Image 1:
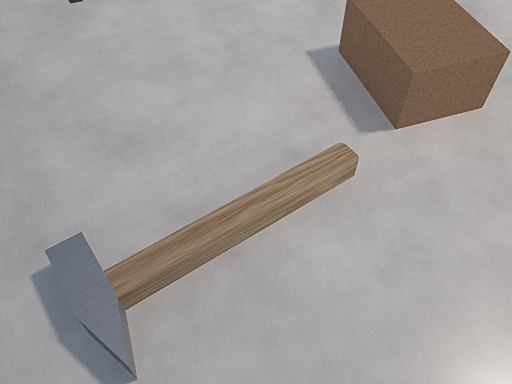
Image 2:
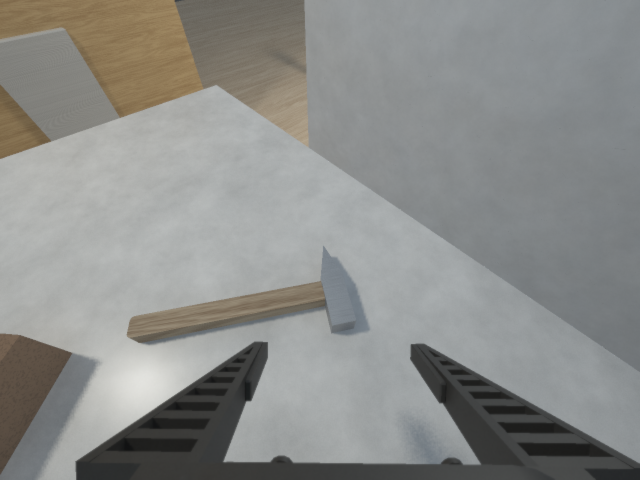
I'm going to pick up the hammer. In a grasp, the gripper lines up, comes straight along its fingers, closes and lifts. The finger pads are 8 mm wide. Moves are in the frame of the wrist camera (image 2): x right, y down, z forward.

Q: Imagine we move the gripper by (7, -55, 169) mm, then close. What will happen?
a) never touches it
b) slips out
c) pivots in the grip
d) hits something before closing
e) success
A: a
